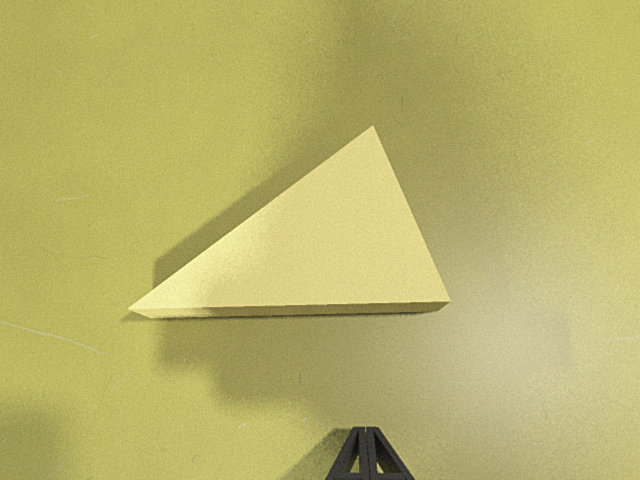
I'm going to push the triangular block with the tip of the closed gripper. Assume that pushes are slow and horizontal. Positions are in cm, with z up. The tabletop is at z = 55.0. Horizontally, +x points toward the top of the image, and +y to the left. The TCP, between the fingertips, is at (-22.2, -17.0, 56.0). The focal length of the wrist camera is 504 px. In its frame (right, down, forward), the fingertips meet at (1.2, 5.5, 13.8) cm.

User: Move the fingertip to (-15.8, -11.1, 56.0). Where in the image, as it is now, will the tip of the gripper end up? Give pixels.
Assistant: (172, 221)

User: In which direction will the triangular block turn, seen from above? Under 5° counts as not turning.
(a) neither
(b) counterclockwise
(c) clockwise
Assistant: c

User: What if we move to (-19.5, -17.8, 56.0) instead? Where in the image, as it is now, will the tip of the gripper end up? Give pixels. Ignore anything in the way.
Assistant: (391, 338)

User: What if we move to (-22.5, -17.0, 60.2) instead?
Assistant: (377, 475)
